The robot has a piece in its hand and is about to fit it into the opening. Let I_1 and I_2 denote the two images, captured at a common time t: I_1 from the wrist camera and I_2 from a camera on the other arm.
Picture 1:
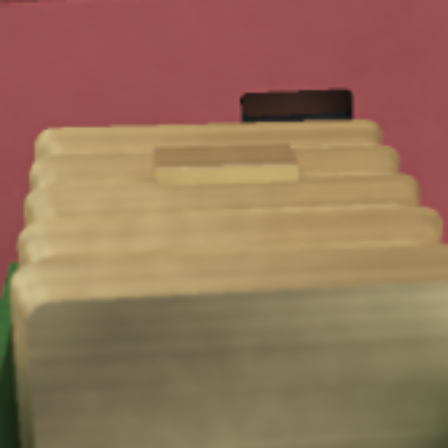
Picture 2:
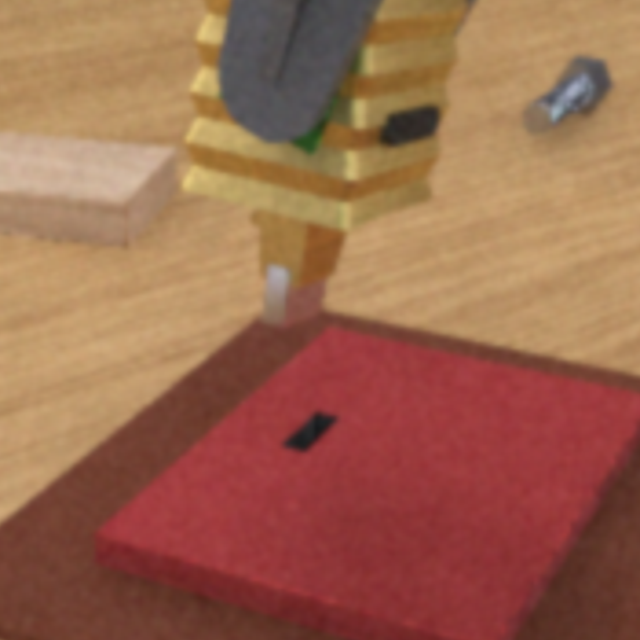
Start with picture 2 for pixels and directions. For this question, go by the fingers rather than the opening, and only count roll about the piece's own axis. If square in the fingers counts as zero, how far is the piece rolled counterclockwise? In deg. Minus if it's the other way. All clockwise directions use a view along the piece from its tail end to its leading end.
0
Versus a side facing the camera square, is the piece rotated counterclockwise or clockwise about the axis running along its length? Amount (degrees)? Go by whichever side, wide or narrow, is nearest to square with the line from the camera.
Clockwise, 26°
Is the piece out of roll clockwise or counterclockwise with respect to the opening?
Clockwise
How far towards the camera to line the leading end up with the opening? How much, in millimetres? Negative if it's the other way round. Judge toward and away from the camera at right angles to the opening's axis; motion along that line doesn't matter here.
-11.9
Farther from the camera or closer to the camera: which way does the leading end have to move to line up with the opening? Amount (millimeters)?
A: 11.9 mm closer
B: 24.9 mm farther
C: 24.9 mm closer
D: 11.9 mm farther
D
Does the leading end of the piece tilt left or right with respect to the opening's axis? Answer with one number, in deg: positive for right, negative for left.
-6
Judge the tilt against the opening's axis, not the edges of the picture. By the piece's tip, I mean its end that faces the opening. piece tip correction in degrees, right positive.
6
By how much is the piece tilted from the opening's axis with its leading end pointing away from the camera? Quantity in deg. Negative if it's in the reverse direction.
-6
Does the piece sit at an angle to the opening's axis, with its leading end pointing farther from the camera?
No
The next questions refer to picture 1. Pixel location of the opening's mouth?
[297, 108]
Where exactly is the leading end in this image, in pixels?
[197, 185]
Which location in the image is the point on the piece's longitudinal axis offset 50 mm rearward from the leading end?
[243, 420]
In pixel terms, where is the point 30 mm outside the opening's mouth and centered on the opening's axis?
[300, 179]
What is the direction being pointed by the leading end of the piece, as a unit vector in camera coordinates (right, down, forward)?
[-0.14, -0.34, 0.93]
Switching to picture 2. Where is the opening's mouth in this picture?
[311, 431]
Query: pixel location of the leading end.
[292, 316]
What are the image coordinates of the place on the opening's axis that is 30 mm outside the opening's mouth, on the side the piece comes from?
[318, 281]
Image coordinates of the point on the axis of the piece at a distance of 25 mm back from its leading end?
[313, 168]
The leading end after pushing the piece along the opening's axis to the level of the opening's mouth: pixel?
[286, 460]
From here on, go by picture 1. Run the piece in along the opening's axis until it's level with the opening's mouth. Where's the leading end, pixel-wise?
[211, 118]
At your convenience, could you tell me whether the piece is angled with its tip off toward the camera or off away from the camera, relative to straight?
Toward
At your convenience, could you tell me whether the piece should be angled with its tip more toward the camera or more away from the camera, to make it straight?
Away
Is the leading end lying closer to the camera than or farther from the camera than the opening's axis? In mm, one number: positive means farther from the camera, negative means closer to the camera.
+2.4
